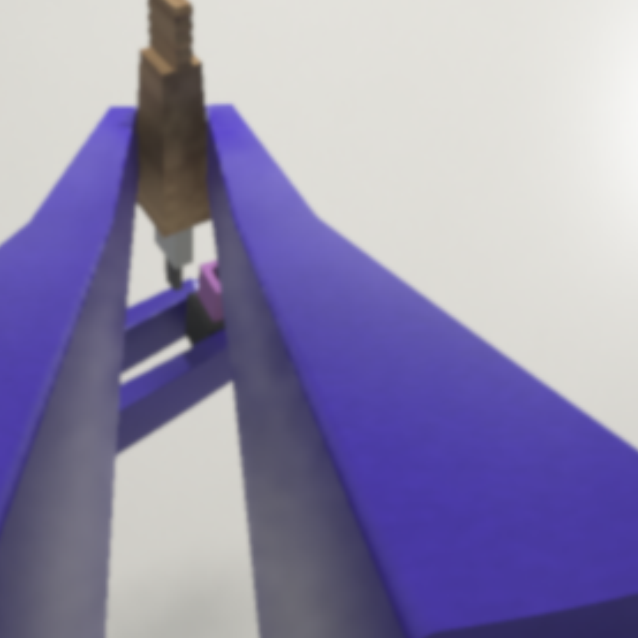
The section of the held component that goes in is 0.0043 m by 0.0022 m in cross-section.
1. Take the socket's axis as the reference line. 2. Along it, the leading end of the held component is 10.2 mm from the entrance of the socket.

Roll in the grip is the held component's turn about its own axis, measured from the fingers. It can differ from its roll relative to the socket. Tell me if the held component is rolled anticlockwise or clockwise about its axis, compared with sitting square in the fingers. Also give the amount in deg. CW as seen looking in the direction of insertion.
Can't tell exactly from this view: somewhere between 2.0° clockwise and 31.0° anticlockwise. A closer look or another angle would help.
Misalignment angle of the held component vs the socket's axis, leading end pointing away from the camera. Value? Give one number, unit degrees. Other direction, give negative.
-0.4
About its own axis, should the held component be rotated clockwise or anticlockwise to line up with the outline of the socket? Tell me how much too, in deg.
Unclear from this view: probably between 14.0° clockwise and 20.0° anticlockwise. I'd look again from closer, or from another side.
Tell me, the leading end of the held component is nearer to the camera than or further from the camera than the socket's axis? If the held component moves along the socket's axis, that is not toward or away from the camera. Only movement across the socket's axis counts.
Nearer
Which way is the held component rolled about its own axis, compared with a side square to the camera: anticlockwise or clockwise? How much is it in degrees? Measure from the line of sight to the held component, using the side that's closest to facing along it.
Can't tell exactly from this view: probably between 17.0° anticlockwise and 51.0° anticlockwise. I'd look again from closer, or from another side.
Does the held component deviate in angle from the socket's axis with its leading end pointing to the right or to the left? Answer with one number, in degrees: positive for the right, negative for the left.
2.6
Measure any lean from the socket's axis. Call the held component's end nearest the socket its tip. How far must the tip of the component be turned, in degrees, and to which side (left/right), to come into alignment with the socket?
2.6 degrees, left
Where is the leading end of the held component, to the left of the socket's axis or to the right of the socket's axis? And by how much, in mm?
Left, 9 mm
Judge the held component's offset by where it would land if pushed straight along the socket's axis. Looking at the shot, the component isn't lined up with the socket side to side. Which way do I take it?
Right
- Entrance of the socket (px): x=221, y=274
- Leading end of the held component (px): x=174, y=282
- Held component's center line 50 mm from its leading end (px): x=170, y=45
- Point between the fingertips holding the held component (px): x=171, y=140
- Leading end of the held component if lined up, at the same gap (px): x=225, y=237
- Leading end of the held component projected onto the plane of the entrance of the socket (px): x=172, y=319
